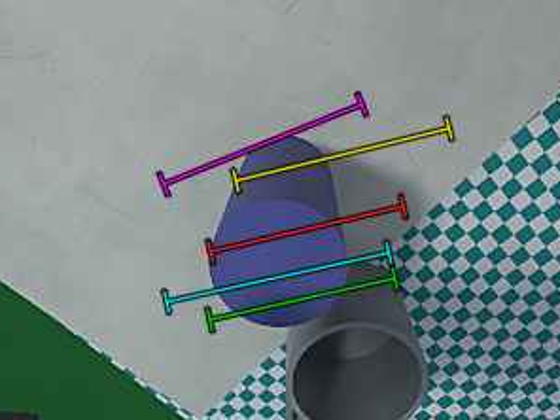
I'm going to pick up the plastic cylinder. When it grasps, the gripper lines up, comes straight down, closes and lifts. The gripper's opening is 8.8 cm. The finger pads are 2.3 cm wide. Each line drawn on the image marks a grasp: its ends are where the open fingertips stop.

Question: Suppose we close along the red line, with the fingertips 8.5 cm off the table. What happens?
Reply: It's held firmly, and lifts cleanly.
